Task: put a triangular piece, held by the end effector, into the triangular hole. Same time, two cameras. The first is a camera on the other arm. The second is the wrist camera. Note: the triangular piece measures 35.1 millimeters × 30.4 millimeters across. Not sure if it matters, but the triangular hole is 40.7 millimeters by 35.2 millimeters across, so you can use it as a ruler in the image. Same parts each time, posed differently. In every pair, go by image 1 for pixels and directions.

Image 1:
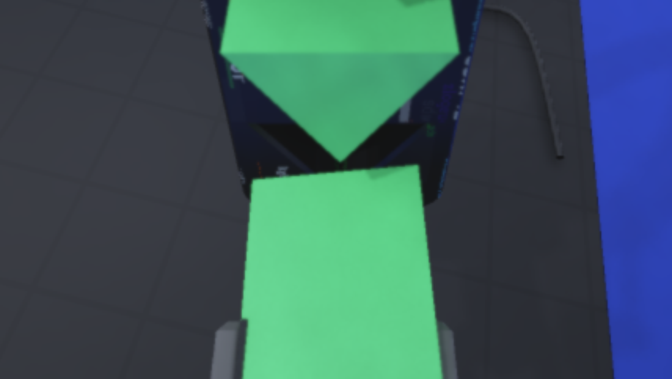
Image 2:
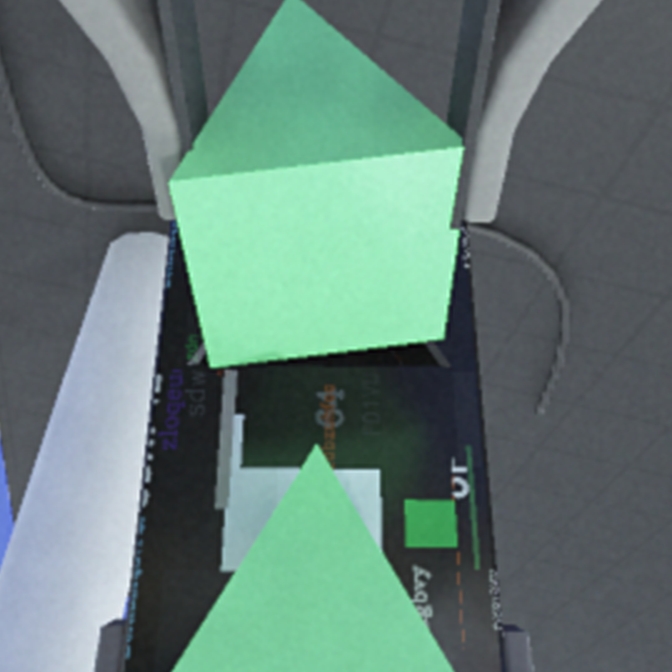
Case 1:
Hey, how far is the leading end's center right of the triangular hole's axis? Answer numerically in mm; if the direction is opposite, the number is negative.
0

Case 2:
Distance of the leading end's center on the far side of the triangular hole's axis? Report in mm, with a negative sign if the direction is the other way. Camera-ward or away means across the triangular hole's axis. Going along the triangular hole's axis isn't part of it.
-9
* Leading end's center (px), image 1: (341, 194)
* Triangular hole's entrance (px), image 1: (341, 152)

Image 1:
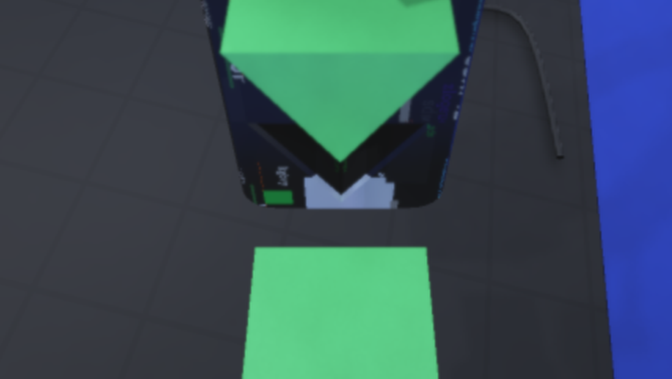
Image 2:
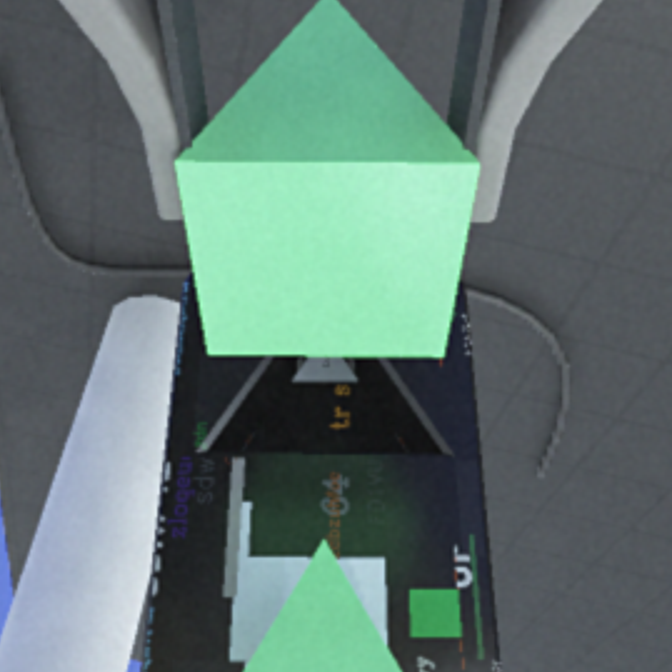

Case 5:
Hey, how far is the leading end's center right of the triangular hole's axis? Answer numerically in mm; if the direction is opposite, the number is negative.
0

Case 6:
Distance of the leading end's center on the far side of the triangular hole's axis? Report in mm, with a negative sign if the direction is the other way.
0
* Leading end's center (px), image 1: (340, 267)
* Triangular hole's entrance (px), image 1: (341, 152)

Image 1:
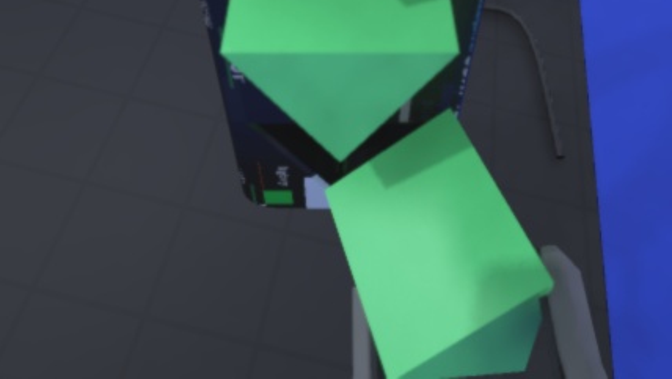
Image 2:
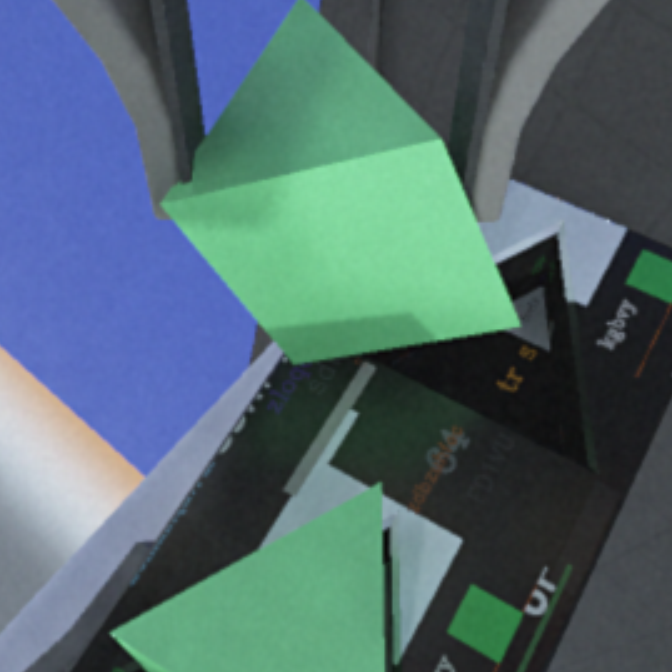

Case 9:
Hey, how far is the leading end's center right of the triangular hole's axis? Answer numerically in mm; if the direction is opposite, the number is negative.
16

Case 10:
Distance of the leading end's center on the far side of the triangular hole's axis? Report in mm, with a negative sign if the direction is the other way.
-2
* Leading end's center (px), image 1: (405, 168)
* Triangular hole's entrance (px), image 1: (341, 152)

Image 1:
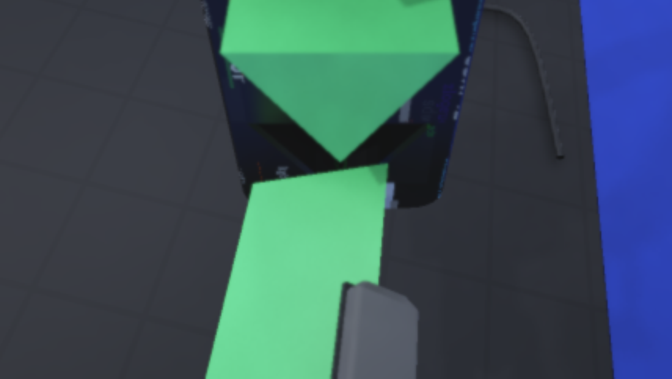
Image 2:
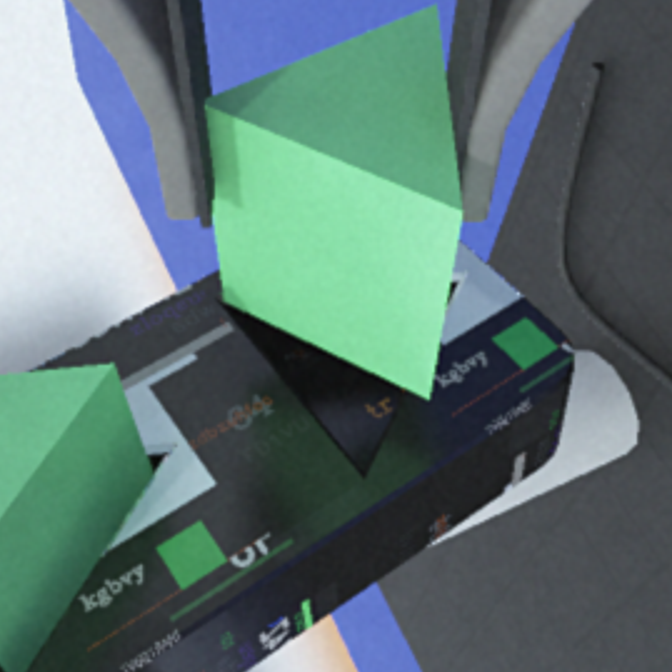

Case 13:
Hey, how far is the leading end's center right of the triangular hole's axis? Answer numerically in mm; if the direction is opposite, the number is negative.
-1

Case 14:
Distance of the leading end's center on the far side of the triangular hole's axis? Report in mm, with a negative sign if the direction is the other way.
1
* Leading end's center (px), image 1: (337, 196)
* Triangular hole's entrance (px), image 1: (341, 152)

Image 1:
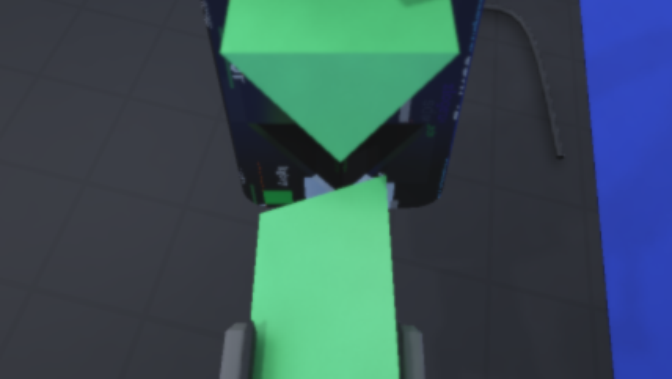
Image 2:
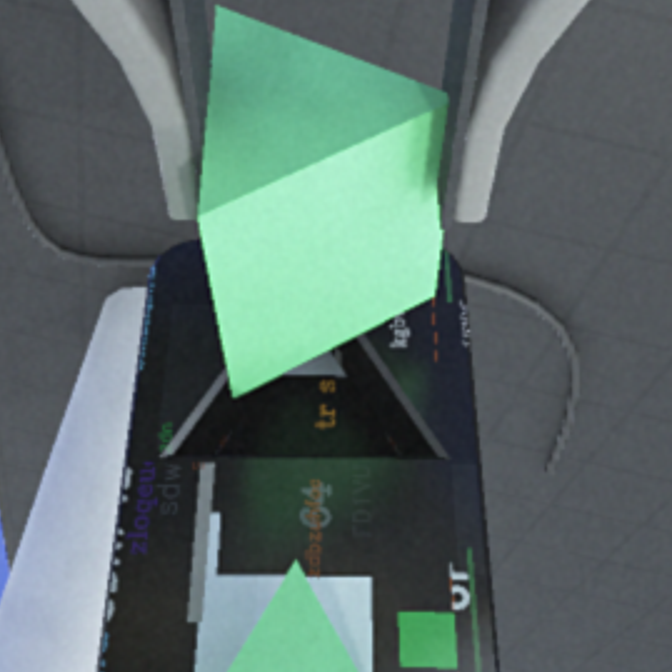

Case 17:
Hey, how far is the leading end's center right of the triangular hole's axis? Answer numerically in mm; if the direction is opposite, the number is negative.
0

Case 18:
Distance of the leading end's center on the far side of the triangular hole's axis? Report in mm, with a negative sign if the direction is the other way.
9
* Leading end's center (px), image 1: (342, 212)
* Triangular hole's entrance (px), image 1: (341, 152)

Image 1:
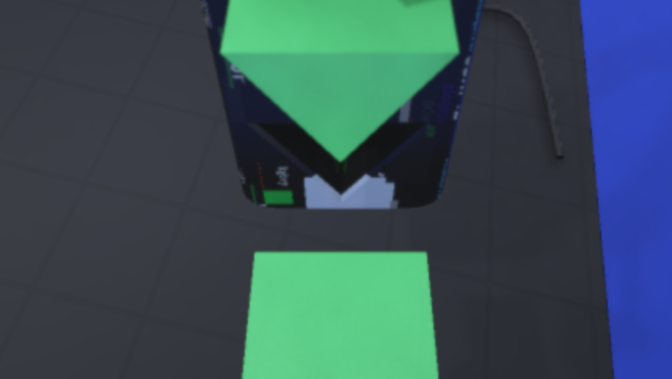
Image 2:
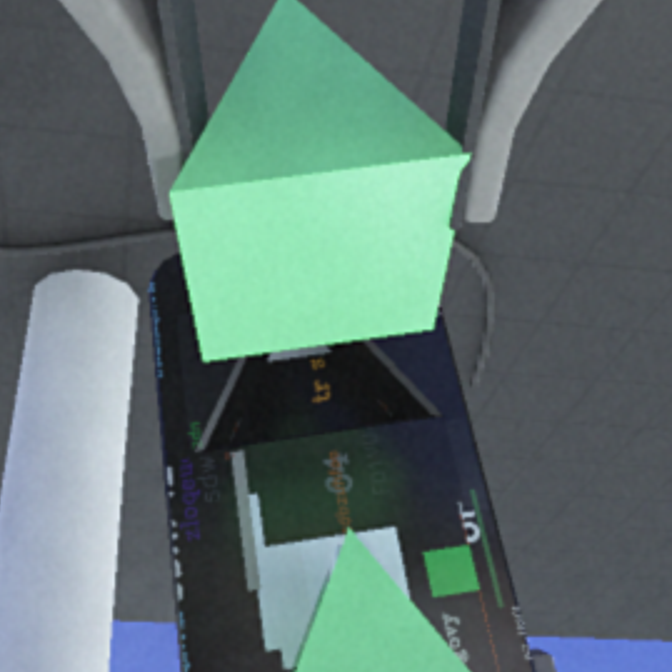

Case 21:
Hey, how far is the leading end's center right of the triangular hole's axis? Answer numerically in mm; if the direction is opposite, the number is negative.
0

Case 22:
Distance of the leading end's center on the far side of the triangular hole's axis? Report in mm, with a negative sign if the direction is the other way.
0
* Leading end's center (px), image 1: (340, 272)
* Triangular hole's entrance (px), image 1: (341, 152)
